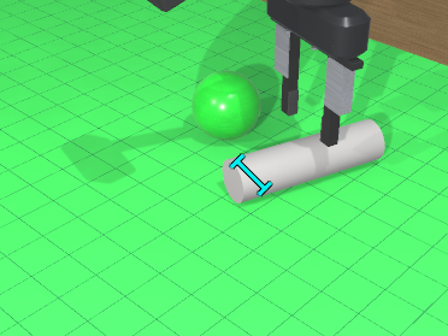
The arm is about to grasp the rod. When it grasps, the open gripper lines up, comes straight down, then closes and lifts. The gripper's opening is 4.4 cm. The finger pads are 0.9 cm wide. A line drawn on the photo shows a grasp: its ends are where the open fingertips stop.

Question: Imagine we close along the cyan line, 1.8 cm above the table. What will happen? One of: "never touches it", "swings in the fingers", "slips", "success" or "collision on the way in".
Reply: success
